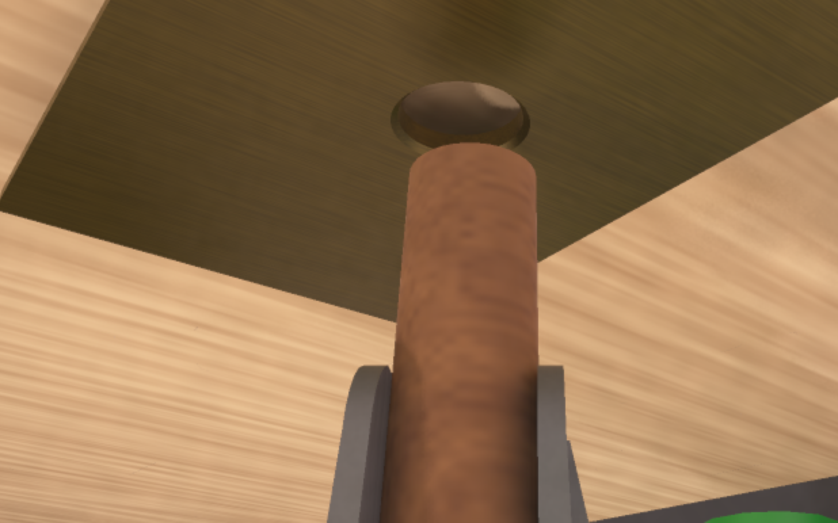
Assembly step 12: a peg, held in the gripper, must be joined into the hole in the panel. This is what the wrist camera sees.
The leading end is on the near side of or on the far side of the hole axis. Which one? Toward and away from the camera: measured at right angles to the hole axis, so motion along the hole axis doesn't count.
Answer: Near side

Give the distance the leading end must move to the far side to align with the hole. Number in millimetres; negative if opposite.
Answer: 6.4

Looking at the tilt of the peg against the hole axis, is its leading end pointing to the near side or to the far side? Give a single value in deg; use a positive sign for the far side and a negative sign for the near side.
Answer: 0

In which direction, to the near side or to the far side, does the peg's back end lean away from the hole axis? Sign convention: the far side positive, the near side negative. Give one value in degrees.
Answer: 0

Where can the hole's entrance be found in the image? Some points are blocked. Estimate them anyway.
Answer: (460, 124)

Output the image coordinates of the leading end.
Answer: (472, 178)

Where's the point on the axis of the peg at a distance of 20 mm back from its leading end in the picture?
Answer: (467, 314)

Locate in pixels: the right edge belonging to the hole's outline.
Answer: (523, 126)

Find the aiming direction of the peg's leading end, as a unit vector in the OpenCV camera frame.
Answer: [0.03, -0.81, 0.58]

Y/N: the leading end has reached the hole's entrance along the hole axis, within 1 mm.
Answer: No

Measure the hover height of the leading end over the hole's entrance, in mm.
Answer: 13.5 mm

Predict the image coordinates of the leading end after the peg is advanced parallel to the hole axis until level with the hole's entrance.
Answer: (474, 99)

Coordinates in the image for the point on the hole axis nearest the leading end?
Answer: (457, 200)
